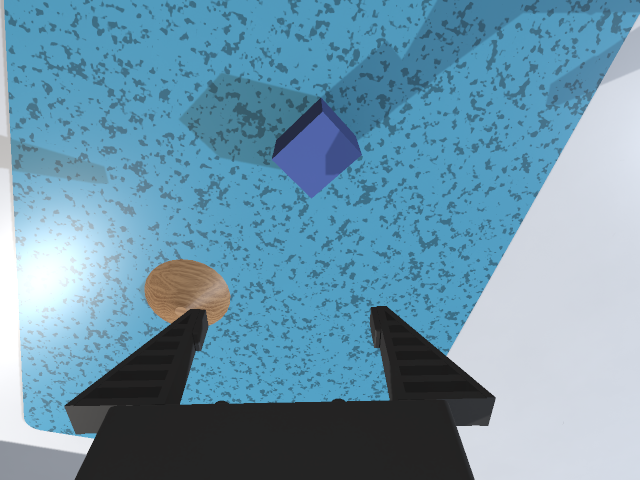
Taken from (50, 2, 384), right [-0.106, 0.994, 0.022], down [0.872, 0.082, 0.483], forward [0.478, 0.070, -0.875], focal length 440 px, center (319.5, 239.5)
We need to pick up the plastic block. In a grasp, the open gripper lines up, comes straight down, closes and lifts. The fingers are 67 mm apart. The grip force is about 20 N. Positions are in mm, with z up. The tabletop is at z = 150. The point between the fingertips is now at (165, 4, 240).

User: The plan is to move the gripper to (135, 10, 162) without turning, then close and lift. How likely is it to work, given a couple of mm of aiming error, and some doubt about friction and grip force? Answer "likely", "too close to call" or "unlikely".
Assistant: unlikely

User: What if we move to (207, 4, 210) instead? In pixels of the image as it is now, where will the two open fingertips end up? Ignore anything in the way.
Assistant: (220, 344) and (350, 341)

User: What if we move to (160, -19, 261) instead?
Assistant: (131, 338) and (317, 335)

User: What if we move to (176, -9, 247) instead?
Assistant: (169, 348) and (334, 345)

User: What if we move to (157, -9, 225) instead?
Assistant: (182, 277) and (338, 275)
